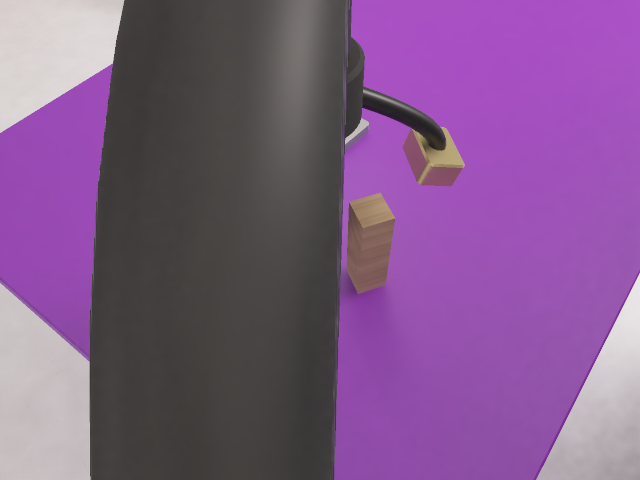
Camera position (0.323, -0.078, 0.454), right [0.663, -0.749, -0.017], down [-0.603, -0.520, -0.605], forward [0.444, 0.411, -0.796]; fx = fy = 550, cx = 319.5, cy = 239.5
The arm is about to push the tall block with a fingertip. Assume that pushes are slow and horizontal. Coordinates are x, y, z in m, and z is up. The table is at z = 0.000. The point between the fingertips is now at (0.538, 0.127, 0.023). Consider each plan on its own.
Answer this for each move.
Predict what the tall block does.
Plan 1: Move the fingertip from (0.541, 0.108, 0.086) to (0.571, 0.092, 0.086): It starts to tip over.
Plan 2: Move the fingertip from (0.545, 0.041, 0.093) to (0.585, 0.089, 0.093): It starts to tip over.
